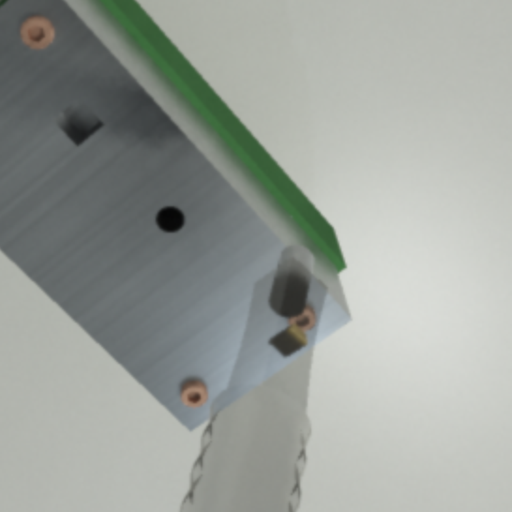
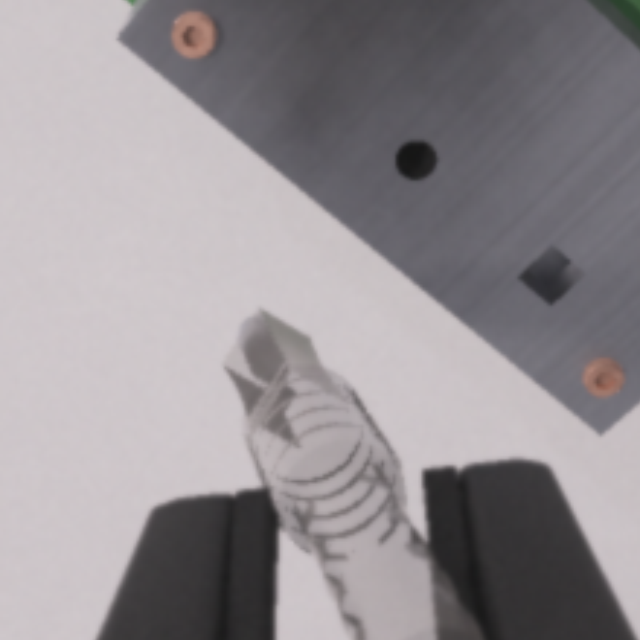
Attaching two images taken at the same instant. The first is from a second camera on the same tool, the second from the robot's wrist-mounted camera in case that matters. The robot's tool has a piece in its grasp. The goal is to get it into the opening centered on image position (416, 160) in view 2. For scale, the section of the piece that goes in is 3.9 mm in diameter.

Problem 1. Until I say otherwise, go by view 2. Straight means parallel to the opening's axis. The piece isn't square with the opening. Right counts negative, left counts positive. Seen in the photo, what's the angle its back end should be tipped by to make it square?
12°
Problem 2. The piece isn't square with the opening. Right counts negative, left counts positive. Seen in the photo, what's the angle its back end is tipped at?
-12°
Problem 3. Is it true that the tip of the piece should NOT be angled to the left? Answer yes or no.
yes
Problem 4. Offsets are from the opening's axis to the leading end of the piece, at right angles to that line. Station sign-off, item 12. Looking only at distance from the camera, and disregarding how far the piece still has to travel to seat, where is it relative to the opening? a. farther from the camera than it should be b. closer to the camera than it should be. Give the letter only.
a
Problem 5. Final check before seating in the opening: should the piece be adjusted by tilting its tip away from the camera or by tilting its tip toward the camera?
It should be adjusted by tilting its tip 12° toward the camera.
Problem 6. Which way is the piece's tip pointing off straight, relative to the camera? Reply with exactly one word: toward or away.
away
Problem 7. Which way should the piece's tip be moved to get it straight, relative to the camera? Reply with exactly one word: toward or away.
toward
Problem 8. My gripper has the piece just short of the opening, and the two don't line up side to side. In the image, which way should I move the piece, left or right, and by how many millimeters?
Right, 14.6 mm
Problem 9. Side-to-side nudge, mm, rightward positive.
14.6 mm
